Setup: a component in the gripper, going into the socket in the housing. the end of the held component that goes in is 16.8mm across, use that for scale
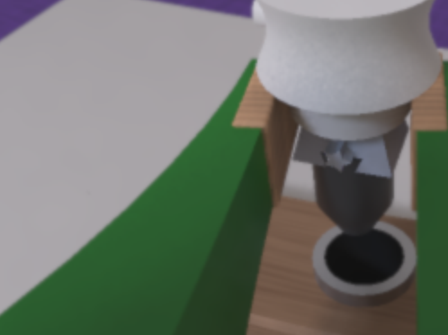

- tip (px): x=356, y=222
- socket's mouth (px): x=364, y=255
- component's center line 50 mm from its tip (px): x=347, y=24
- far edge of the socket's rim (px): x=362, y=227
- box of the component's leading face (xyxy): [337, 210, 374, 235]
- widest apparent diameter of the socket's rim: 80 px
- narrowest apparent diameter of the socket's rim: 58 px
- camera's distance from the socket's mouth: 16.3 cm
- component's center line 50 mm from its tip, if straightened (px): x=347, y=24

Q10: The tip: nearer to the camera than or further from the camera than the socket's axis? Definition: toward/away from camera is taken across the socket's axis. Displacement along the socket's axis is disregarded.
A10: nearer

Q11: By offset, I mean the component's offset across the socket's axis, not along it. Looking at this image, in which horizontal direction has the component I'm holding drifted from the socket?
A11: To the left.
